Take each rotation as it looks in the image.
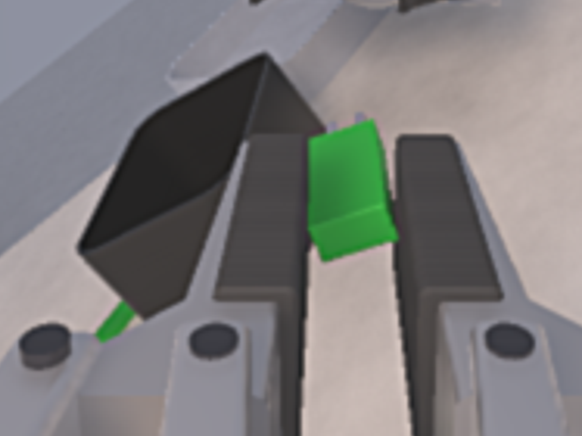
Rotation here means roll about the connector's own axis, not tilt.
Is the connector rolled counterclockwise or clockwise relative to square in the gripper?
counterclockwise
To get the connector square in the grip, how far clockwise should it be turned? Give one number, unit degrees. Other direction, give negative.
19
